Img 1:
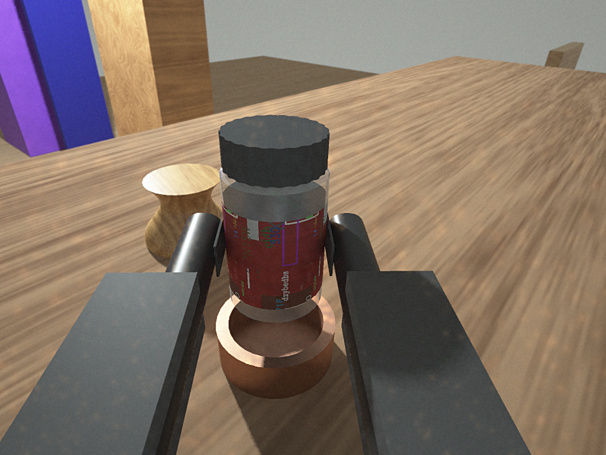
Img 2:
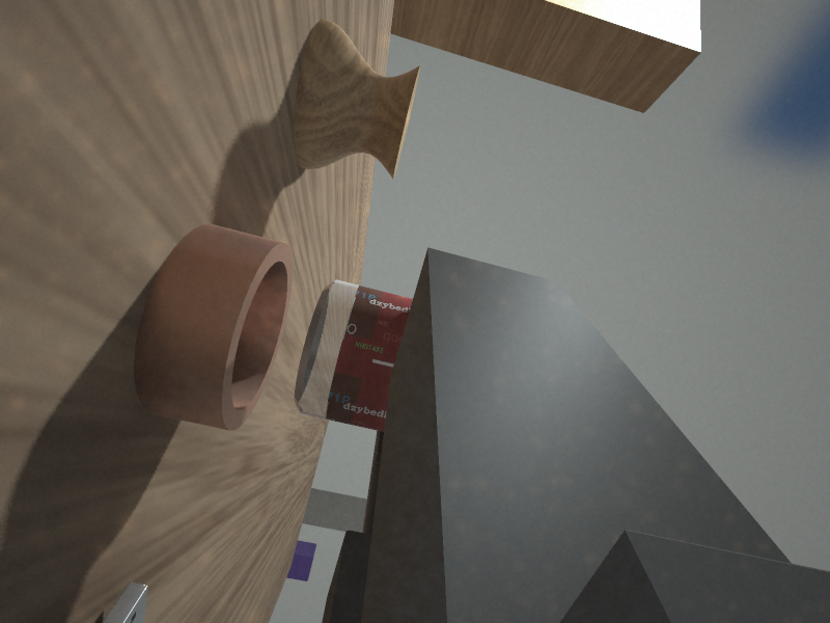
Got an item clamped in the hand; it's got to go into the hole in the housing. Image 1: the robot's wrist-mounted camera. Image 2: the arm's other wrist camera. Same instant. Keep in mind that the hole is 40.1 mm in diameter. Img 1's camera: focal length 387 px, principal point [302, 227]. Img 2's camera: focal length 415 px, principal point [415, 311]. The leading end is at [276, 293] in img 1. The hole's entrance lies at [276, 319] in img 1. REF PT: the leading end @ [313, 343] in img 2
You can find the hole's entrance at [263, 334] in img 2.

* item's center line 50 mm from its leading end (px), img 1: [275, 181]
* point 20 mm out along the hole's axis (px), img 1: [275, 282]
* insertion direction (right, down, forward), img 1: [-0.03, 0.85, 0.52]
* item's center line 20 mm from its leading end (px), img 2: [384, 360]
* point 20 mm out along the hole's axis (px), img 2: [337, 352]
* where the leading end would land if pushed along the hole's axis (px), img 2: [265, 332]
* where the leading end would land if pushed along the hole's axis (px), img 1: [276, 316]
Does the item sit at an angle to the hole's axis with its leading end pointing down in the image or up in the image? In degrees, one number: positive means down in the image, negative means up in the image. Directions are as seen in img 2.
-0.1
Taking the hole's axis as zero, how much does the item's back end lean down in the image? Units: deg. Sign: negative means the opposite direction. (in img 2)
+0.1
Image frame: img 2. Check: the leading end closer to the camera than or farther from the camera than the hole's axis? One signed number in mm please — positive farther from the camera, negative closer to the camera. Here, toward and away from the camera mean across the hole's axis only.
+1
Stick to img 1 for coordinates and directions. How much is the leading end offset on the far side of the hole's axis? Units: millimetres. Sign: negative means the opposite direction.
+1
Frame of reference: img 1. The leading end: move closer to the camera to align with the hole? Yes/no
yes
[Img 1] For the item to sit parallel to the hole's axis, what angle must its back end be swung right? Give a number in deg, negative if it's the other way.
-0.1
